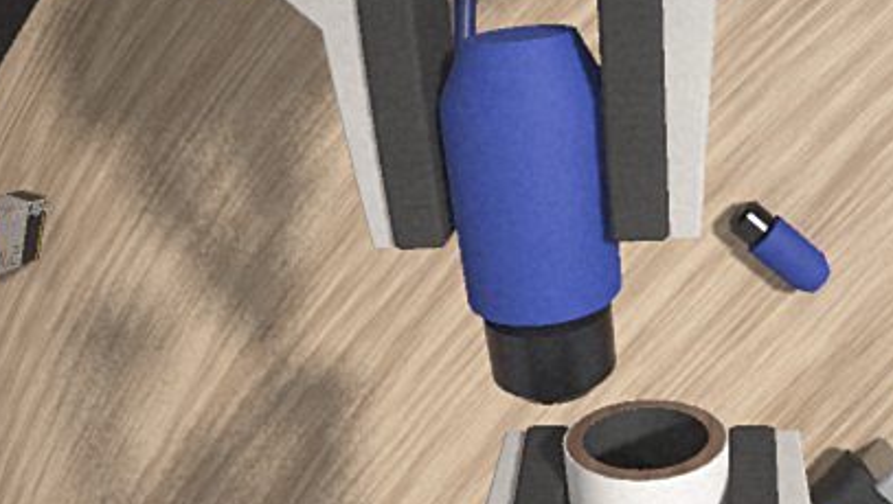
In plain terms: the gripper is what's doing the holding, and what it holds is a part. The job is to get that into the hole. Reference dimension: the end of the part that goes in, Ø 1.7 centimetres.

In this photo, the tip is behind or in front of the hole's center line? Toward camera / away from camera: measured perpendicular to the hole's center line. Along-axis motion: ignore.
behind
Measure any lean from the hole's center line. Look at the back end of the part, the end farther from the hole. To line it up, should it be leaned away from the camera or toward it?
Away
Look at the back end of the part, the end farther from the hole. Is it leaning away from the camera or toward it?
Toward it
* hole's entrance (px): (645, 437)
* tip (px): (556, 380)
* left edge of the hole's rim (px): (582, 442)
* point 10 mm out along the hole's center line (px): (642, 371)
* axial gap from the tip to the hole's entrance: 7.8 mm
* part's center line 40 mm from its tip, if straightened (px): (533, 84)
